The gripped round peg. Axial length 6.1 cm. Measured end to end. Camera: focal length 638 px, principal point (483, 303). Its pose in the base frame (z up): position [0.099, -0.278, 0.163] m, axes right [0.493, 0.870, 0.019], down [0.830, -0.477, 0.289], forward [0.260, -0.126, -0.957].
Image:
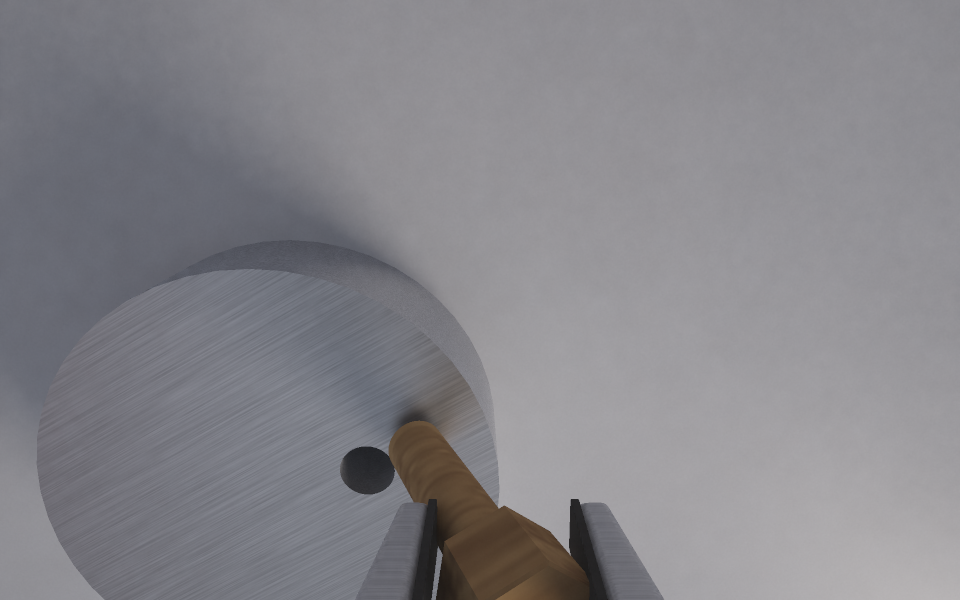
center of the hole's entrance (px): (367, 470)
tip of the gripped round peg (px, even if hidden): (414, 444)
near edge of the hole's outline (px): (372, 447)
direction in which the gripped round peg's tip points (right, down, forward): [-0.38, -0.23, 0.90]
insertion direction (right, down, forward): [-0.02, -0.29, 0.96]
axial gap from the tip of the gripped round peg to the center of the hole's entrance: 2.0 mm
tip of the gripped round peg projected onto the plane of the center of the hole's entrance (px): (414, 440)
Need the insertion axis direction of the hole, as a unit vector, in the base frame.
[0.00, 0.00, -1.00]
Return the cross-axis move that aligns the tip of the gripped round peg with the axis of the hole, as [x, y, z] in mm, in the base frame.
[1.3, -13.7, 0.0]
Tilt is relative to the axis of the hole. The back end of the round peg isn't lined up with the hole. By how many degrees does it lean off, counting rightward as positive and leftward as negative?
+20°
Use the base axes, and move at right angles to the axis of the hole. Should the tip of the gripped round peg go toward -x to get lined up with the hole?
no
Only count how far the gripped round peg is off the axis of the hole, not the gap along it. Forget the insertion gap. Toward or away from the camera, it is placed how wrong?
Too much toward the camera
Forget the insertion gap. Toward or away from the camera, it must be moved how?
Away from the camera
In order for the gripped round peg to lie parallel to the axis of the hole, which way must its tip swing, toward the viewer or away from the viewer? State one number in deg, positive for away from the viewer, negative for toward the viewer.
-7
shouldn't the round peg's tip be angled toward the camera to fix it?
yes
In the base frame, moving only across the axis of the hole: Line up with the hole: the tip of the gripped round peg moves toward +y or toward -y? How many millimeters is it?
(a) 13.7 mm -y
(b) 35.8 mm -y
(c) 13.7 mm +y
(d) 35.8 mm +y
a
